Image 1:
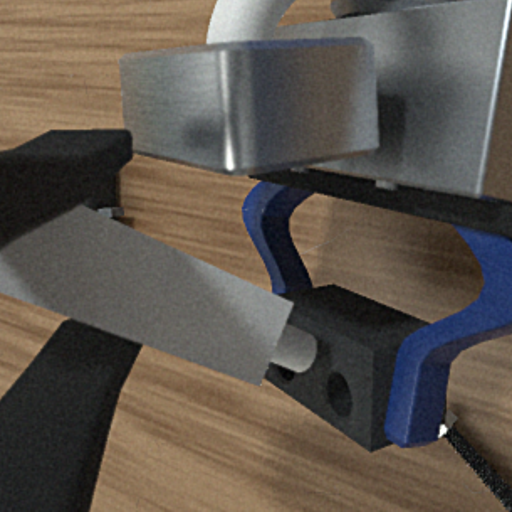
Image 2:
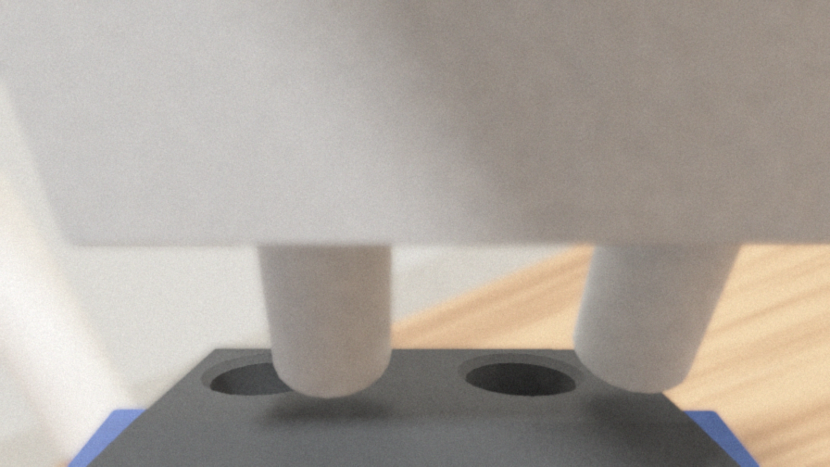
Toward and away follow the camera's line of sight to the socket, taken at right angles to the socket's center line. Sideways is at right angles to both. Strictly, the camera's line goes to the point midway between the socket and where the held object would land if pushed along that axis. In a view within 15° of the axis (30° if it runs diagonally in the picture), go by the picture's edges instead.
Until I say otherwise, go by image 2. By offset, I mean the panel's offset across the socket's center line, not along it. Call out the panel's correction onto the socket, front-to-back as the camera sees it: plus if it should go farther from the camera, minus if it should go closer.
+6.9 mm
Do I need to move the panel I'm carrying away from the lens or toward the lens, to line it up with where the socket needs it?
I need to move it away from the lens.
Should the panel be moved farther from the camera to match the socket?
Yes
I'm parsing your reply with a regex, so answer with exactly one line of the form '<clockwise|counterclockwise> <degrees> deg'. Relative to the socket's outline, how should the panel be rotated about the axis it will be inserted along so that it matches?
clockwise 3 deg
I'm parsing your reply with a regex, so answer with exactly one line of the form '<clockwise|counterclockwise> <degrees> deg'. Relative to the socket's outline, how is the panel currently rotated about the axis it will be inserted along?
counterclockwise 3 deg
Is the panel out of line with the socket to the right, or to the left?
right
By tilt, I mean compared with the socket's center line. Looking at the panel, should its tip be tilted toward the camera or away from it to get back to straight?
toward
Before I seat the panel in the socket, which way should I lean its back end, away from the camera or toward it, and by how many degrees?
Away from the camera, by 28 degrees.
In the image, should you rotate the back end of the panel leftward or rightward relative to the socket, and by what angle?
Leftward, 2°
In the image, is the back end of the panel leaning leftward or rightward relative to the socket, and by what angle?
Rightward, 2°
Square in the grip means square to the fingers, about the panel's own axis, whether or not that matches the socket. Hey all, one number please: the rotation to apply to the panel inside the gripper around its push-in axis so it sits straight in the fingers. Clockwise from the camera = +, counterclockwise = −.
11°
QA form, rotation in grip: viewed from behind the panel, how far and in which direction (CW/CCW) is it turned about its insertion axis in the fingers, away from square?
11° CCW
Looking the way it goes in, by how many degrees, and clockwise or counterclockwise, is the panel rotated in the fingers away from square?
It's rotated 11° counterclockwise away from square.
